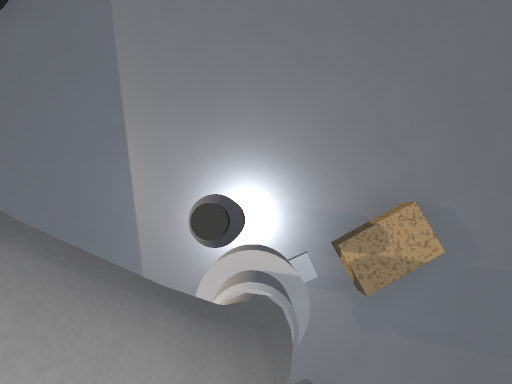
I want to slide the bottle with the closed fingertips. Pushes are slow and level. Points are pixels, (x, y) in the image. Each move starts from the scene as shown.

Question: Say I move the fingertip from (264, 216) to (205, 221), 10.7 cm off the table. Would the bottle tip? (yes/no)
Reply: yes

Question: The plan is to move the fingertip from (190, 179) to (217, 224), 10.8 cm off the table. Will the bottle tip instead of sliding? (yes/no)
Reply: yes
